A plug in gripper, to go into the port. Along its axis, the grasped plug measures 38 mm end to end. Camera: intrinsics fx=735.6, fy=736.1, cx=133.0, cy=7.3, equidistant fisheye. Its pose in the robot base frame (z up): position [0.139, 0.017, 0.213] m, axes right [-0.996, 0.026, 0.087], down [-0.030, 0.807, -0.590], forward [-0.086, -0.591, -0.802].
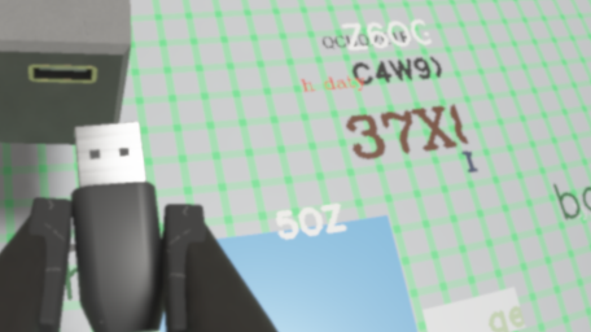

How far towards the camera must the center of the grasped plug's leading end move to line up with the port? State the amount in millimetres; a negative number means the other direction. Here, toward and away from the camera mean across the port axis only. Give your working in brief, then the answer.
Tip at (106, 128), port at (62, 73)
Gap along the axis ≈ 16.9 mm
Pushed straight in, it lands at (106, 51)
Its miss has a component of 23.1 px closer to the camera
Scale that way ≈ 2.61 px/mm
Offset = 23.1 / 2.61 = 8.9 mm
Answer: -8.9
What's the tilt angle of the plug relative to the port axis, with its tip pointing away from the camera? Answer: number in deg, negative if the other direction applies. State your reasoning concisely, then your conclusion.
If it were straight, the plug would be seen about 63° from end-on
It's seen about 70° from end-on
Its back end leans 70 - 63 = 7° farther from the camera, so its tip points closer to the camera
Answer: -7
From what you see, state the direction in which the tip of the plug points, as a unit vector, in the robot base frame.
[0.09, -0.99, 0.11]
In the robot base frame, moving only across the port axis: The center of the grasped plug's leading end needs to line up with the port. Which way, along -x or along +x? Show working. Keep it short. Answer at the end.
Move right ≈ -8.7 mm, along [-1.00, 0.00, 0.02]
Move farther from the camera ≈ 8.8 mm, along [-0.02, 0.00, -1.00]
x: -8.7 × -1.0 + 8.8 × -0.02 = 8.5 mm
Answer: +x
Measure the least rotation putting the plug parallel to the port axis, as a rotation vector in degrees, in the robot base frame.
[6, 0, -5]
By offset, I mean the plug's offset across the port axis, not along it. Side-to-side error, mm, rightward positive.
8.7 mm
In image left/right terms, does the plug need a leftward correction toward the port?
Yes
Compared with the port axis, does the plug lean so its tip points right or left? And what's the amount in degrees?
5° left
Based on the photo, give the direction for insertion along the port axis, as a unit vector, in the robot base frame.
[0.00, -1.00, 0.00]
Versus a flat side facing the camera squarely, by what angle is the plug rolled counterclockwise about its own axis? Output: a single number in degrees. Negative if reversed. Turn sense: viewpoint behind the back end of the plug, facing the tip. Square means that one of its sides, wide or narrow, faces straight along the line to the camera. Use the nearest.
-3
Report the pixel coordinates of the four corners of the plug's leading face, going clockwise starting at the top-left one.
(73, 126), (139, 121), (138, 129), (74, 134)
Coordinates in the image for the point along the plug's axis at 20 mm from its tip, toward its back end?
(116, 233)
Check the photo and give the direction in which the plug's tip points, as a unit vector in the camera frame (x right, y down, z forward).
[-0.10, -0.86, 0.49]
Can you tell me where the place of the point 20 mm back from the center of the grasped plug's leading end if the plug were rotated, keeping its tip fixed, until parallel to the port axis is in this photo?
(107, 230)
